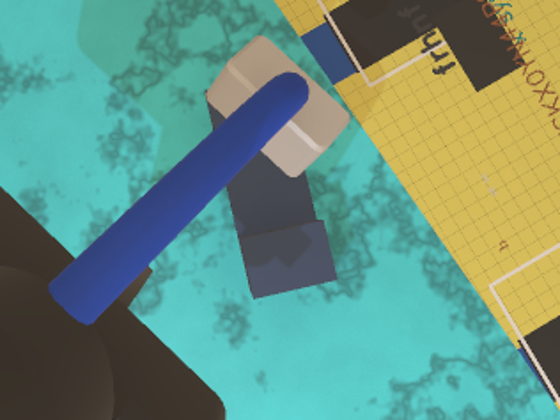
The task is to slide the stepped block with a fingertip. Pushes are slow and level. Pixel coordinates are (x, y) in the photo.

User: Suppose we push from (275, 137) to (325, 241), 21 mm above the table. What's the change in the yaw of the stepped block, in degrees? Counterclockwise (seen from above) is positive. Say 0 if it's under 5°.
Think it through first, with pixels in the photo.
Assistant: In the photo, it goes mostly down.
The center of mass is at (272, 205).
The push's line passes right of the center of mass.
Pushing down, right of the center of mass, turns it clockwise.
Answer: -13
